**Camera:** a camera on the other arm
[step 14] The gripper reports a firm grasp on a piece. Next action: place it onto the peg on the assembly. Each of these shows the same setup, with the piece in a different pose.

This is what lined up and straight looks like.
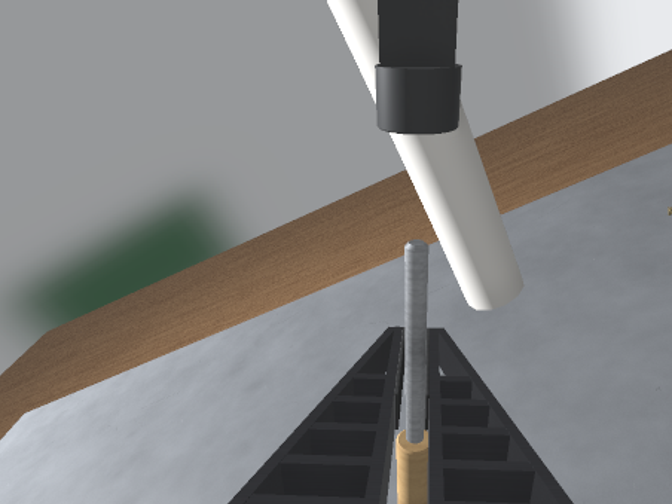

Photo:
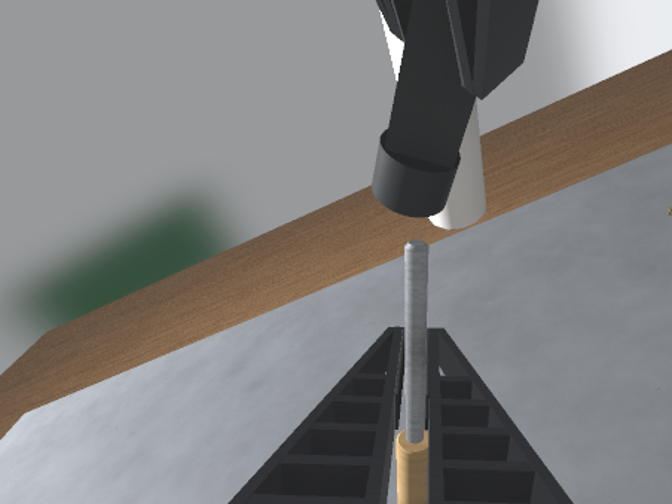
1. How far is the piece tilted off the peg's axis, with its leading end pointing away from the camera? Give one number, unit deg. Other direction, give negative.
17

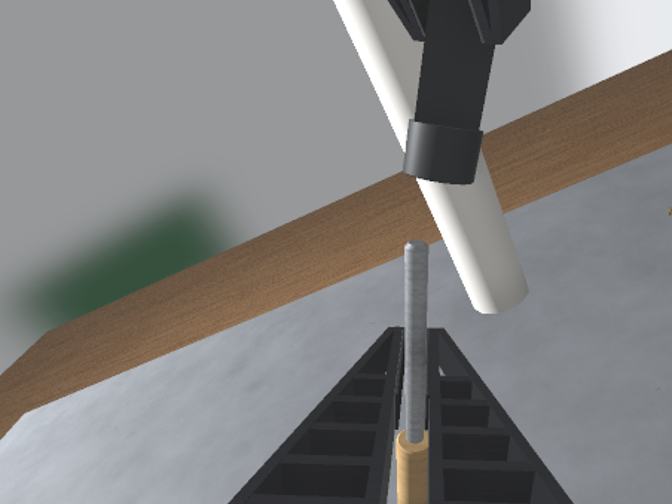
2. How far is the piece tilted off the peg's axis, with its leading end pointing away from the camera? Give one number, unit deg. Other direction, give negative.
-7
